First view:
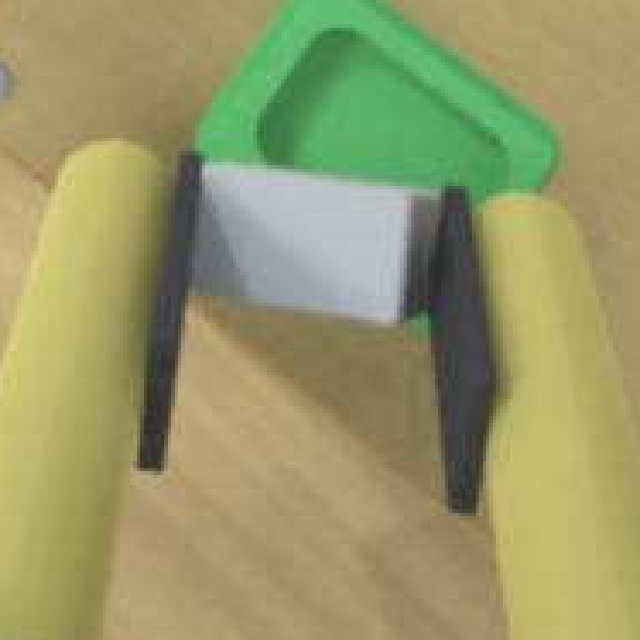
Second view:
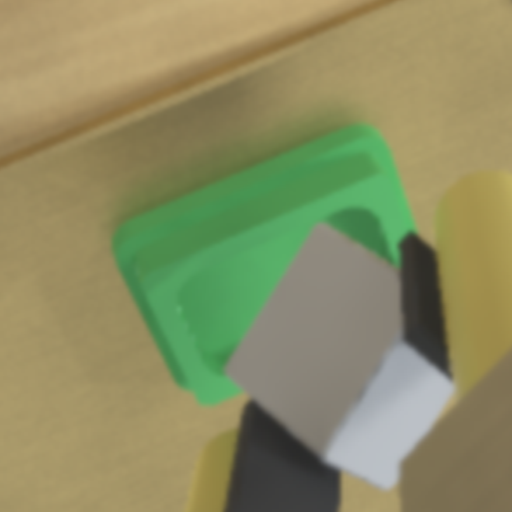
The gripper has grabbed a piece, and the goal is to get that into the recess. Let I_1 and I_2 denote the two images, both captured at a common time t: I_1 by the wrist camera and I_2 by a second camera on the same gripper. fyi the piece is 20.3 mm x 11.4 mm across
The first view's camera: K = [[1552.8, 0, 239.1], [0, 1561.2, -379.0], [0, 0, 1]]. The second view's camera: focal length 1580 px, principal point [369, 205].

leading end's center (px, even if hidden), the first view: [348, 237]
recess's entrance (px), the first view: [382, 150]
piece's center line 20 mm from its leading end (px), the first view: [300, 242]
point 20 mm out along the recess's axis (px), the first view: [399, 170]
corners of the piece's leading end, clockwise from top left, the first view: [265, 169], [446, 196], [437, 308], [252, 276]
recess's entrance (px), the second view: [291, 293]
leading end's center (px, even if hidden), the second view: [302, 314]
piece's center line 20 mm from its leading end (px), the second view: [401, 389]
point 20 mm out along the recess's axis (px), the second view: [340, 395]
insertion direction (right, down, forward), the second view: [-0.31, -0.54, 0.78]
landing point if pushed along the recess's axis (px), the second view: [268, 243]
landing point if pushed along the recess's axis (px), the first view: [340, 217]
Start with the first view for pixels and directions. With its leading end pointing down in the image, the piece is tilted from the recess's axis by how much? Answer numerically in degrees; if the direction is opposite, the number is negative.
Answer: 6.6
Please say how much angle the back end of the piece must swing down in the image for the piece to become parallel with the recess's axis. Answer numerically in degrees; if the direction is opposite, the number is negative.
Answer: 6.6
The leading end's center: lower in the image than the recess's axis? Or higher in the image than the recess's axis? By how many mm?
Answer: lower, 7 mm
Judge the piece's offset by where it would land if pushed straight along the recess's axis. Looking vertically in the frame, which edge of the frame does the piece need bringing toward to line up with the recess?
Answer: The top edge
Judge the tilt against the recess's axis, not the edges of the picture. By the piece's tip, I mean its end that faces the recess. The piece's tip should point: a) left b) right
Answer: a
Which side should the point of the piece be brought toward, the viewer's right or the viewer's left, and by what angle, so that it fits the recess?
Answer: The viewer's left, 16.4°
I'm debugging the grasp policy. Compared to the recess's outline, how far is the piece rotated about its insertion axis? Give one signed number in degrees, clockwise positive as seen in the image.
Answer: -29.5°
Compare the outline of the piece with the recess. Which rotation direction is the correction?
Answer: Clockwise
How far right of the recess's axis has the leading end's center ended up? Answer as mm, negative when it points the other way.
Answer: -5
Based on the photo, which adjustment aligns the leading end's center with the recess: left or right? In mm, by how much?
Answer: right, 5 mm
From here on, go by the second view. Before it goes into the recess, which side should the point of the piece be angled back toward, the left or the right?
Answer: It should be angled back toward the right.
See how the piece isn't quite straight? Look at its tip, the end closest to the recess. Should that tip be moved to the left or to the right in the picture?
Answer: Right
